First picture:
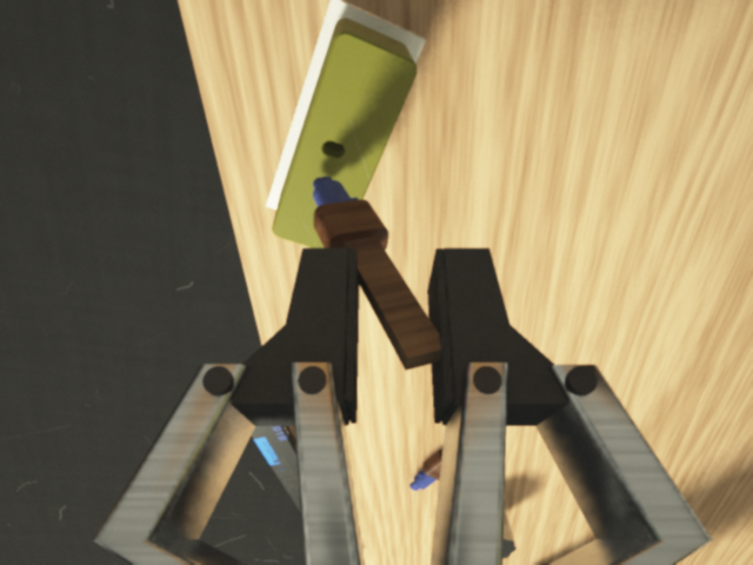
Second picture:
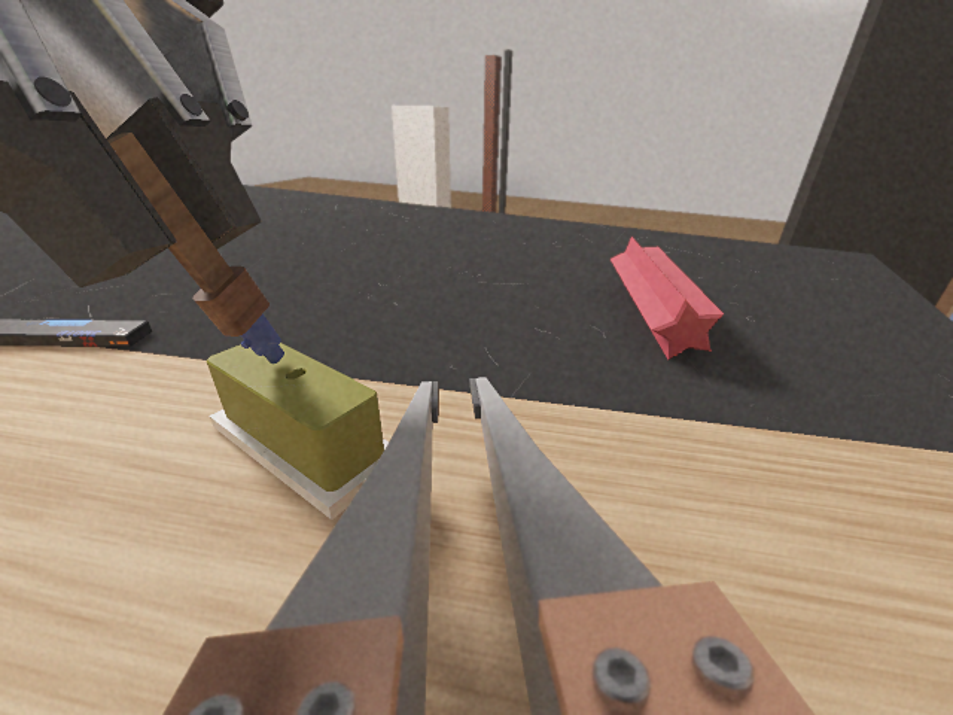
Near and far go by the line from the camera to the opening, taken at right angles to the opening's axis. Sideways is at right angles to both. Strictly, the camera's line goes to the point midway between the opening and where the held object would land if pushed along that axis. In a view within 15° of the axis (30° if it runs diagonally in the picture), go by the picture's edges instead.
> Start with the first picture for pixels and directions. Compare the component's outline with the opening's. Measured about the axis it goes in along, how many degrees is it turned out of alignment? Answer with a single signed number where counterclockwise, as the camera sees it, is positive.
+19 degrees
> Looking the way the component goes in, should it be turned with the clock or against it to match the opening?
With it
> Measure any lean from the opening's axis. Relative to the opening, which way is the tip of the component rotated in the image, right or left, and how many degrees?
Left, 19 degrees
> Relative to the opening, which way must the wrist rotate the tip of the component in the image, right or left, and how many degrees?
Right, 19 degrees
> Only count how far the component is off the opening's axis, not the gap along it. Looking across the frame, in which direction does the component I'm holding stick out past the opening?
To the left.
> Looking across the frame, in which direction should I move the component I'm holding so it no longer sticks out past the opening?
To the right.
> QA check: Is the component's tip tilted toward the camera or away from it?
The tip is tilted 5° toward the camera.
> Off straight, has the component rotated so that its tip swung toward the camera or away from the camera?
Toward the camera
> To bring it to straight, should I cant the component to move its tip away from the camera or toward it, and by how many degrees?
Tip away from the camera, 5°
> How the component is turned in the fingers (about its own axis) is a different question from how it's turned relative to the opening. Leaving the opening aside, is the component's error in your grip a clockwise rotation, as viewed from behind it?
Yes
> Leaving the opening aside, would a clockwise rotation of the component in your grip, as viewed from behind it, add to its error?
Yes
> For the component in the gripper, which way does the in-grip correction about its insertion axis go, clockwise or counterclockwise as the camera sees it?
counterclockwise
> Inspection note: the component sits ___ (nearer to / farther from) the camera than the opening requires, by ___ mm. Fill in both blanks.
Farther from, 8.1 mm
